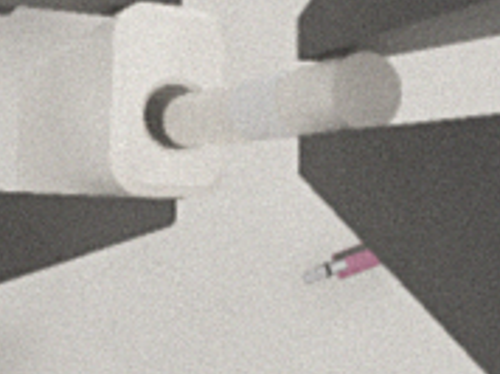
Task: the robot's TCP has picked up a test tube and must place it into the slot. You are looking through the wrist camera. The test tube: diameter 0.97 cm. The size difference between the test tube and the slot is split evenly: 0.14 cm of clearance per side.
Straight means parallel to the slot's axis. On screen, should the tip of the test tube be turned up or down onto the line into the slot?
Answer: down
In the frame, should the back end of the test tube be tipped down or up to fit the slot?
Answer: up
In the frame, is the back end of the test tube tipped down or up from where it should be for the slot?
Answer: down
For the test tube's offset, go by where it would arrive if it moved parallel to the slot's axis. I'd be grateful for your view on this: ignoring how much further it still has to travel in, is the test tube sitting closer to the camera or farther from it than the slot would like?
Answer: farther
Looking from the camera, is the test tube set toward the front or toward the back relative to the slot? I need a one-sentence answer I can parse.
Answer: It is set toward the back.
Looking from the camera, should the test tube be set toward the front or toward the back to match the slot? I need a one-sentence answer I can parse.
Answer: It should be set toward the front.
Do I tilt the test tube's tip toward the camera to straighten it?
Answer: Yes.
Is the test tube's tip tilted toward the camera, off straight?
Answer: No.
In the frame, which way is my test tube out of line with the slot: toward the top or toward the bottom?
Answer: bottom
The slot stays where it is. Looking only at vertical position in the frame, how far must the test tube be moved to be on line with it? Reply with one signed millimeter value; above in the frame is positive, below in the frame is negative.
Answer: +1 mm
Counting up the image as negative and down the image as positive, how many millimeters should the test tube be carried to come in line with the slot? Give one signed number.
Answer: -1 mm
